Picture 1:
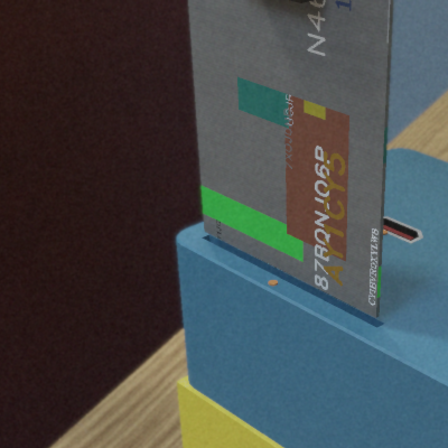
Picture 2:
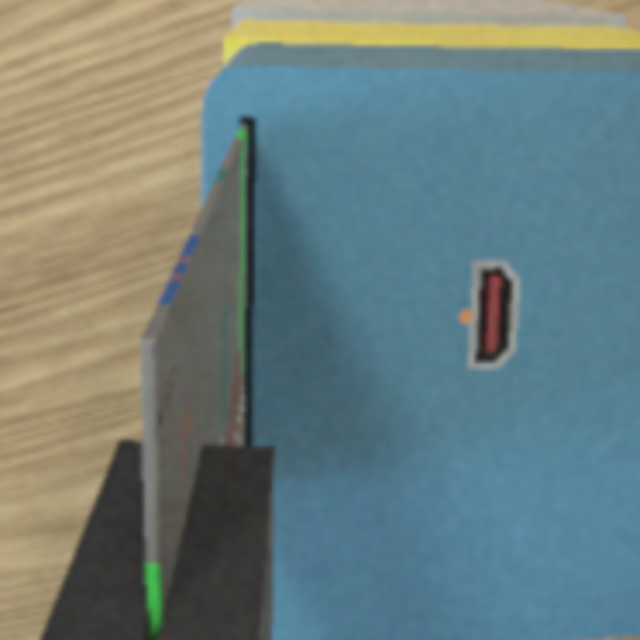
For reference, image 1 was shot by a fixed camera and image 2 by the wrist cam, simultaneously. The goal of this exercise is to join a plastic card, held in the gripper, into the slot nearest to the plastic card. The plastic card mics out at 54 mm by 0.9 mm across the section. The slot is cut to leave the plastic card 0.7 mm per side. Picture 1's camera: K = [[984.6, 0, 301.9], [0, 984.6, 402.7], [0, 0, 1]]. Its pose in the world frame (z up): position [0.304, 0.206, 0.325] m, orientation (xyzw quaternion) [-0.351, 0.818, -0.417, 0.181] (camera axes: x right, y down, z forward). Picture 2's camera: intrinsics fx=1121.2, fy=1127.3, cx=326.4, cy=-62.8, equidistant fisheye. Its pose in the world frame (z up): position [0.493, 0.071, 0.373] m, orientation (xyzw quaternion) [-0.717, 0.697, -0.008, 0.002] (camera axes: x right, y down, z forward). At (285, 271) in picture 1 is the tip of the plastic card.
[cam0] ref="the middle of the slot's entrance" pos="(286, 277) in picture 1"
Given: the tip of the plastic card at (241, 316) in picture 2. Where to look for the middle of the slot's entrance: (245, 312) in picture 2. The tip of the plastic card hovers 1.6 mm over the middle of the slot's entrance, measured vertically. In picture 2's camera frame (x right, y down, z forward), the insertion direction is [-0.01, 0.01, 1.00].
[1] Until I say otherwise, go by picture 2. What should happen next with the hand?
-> It's lined up and straight, so guide it straight in.
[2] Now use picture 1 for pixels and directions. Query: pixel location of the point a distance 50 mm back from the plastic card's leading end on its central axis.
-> (280, 31)
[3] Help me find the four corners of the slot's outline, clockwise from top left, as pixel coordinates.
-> (201, 237), (209, 234), (384, 323), (376, 327)
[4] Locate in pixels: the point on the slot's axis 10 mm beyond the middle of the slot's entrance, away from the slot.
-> (286, 235)
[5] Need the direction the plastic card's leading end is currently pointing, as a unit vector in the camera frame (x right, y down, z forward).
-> [0.01, 0.81, 0.59]
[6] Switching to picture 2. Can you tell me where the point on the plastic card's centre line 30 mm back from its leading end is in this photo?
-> (224, 398)
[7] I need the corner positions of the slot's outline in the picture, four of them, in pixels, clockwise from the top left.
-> (239, 116), (256, 117), (252, 488), (236, 487)
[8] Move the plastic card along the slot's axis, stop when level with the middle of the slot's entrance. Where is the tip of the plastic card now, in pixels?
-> (242, 312)
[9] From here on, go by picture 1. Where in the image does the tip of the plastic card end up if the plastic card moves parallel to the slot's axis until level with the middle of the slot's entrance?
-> (285, 278)
